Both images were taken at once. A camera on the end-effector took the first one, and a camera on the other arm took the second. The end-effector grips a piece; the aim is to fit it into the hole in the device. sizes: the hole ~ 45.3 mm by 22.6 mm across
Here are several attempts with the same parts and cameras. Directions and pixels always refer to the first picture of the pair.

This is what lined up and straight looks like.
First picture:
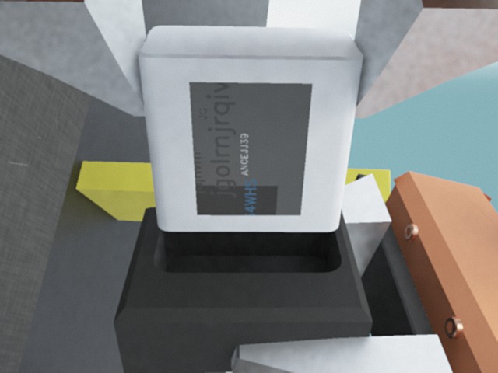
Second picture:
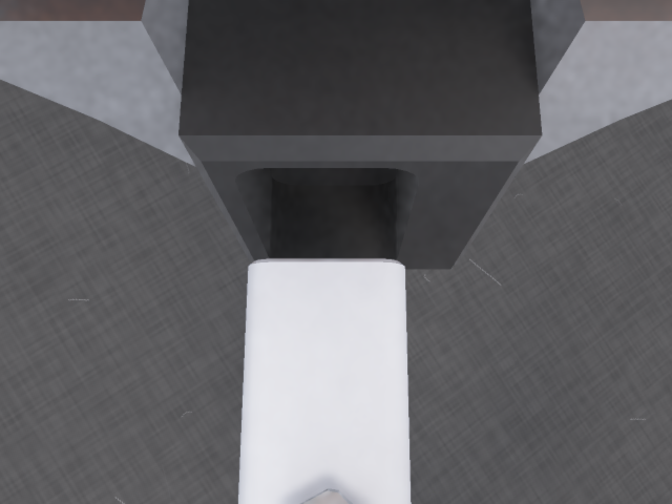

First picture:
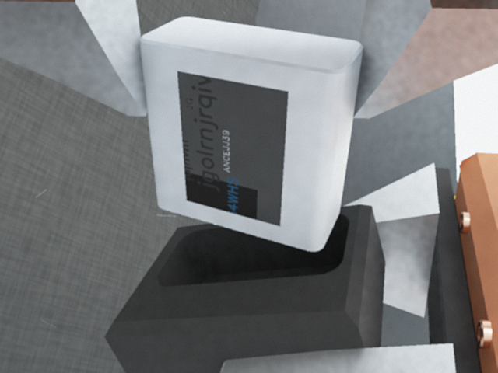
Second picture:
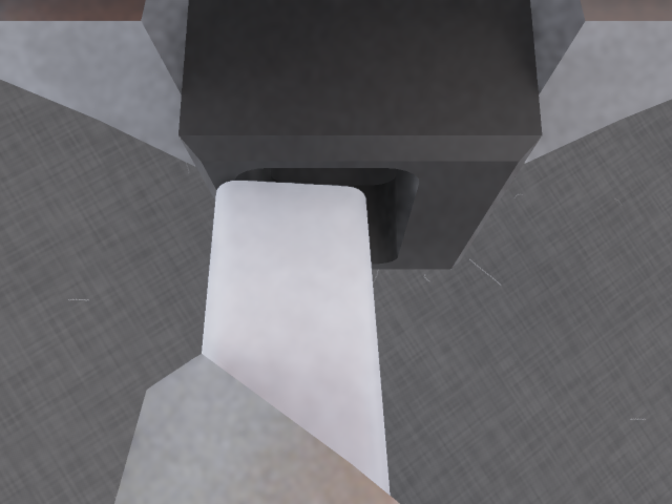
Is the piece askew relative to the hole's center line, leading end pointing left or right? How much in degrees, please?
left, 16.5°
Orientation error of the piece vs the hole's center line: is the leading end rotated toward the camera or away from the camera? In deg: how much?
away, 11.7°
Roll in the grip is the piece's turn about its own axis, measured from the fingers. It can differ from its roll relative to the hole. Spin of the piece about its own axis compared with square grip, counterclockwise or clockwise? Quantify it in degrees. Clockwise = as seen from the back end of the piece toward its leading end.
clockwise, 23.9°

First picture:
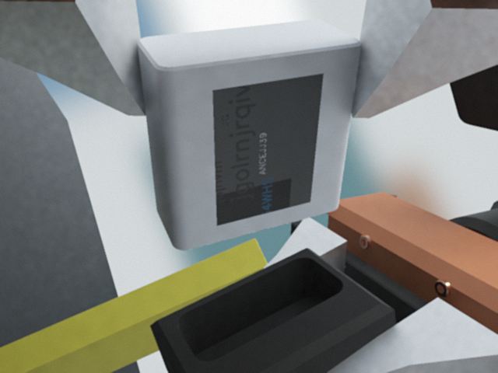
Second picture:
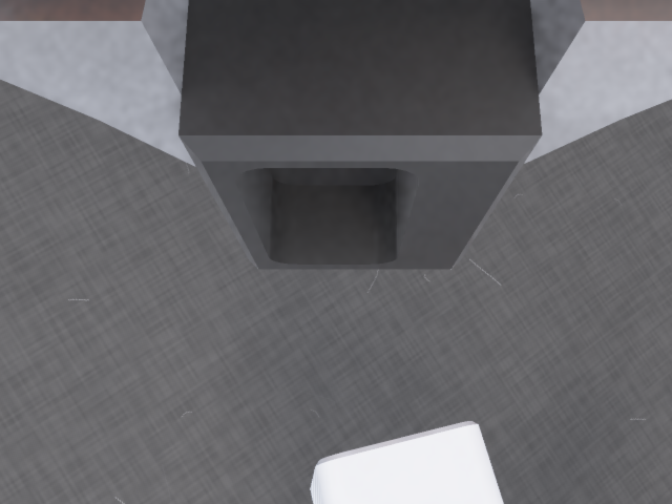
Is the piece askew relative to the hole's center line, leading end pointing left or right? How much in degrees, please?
left, 11.2°
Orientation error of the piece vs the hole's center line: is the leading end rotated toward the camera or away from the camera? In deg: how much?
away, 10.9°
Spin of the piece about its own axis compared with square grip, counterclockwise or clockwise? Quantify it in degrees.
counterclockwise, 22.8°

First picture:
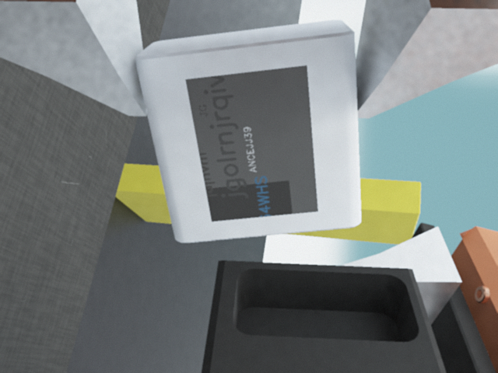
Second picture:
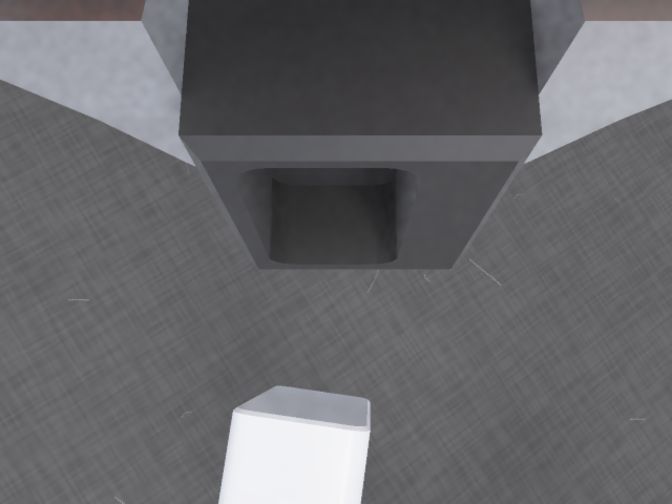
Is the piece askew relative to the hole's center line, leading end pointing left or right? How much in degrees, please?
right, 9.1°
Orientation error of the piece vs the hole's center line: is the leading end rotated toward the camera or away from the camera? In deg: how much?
toward, 7.2°
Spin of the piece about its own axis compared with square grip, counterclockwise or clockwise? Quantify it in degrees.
clockwise, 2.6°

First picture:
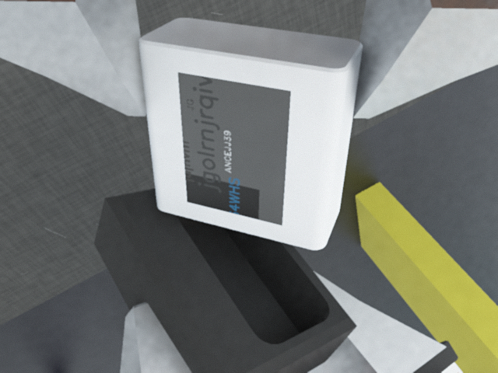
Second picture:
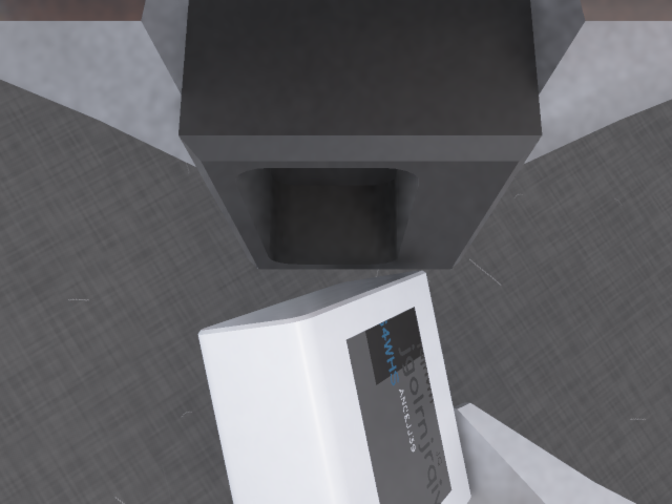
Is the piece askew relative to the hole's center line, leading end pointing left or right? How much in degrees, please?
right, 20.4°
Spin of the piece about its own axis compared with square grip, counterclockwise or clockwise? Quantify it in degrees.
clockwise, 21.8°
